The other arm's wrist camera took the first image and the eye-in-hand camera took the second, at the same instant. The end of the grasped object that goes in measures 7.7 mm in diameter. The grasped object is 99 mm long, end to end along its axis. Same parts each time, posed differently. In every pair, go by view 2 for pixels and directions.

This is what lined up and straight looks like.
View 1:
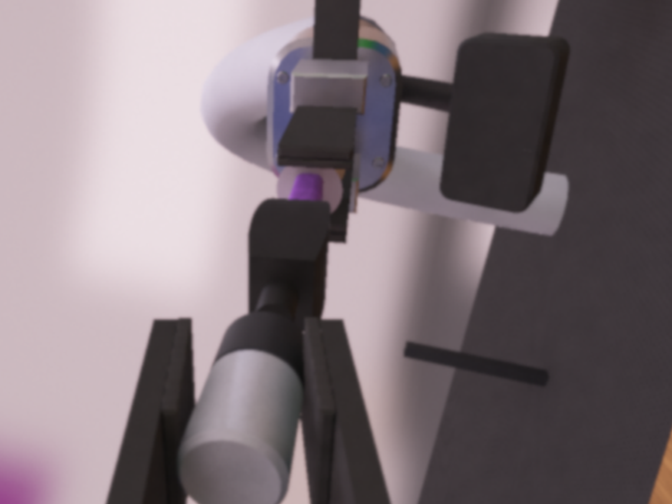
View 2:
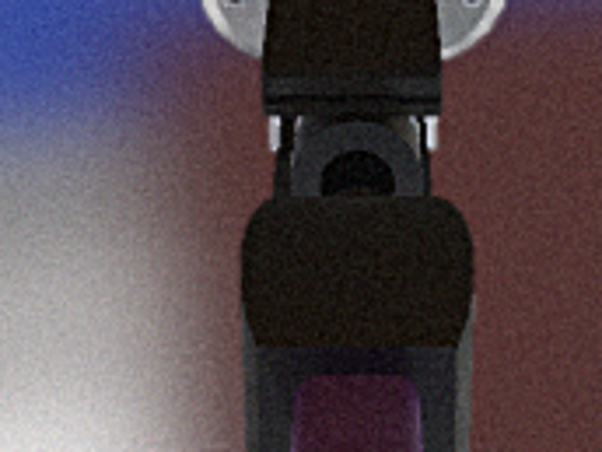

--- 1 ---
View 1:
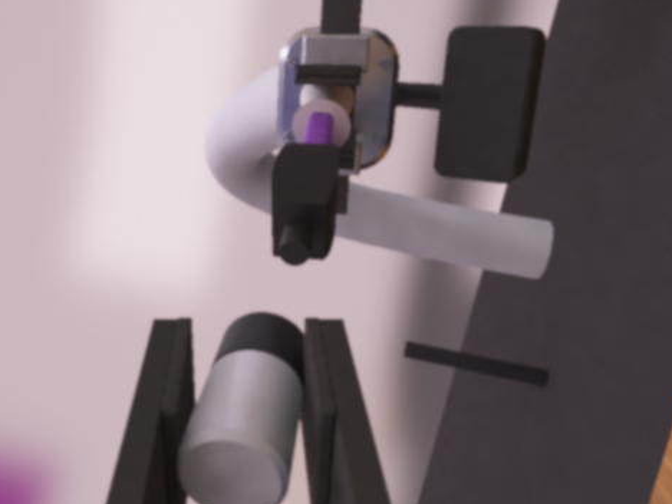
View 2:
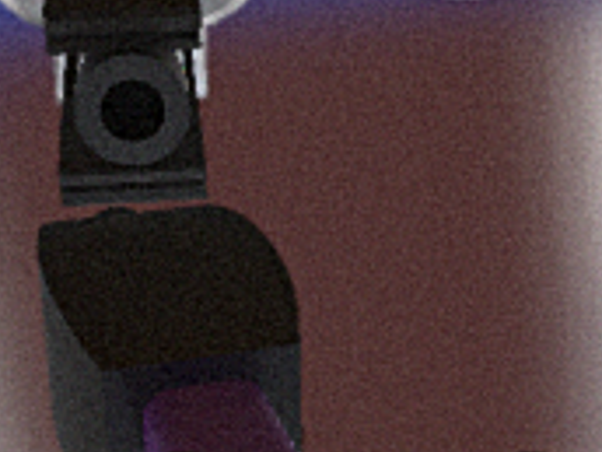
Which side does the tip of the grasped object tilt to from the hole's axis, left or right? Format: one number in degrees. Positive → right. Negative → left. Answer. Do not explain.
-10

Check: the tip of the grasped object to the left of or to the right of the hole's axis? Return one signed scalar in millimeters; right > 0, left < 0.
-2

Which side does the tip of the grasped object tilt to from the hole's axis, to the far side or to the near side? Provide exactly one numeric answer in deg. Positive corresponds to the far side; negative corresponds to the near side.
1
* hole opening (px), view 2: (132,110)
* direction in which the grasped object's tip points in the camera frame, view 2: [-0.29, -0.39, 0.87]
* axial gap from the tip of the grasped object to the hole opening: 45 mm

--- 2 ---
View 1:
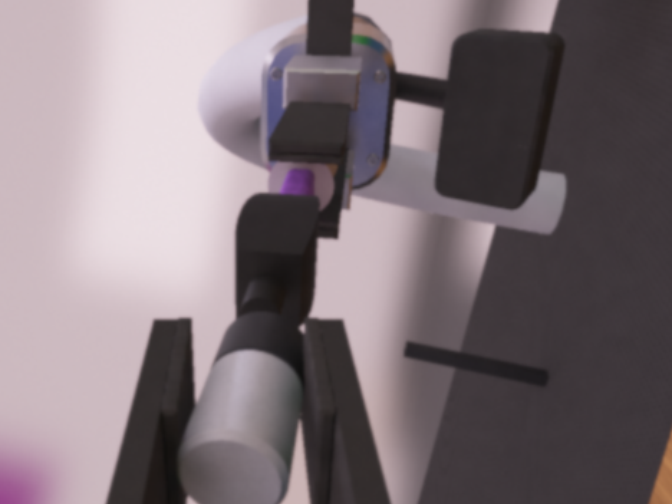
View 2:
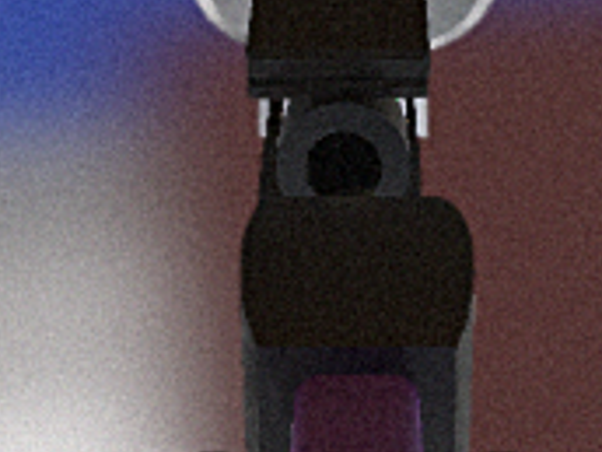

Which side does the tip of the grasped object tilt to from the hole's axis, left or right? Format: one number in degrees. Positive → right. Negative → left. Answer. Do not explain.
0

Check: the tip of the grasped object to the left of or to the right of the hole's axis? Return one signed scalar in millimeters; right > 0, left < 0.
2

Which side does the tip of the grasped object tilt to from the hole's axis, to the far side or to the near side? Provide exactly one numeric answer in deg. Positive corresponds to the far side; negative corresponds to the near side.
0
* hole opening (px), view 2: (343,168)
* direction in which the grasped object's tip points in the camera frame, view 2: [0.01, -0.42, 0.91]
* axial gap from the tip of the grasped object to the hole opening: 9 mm
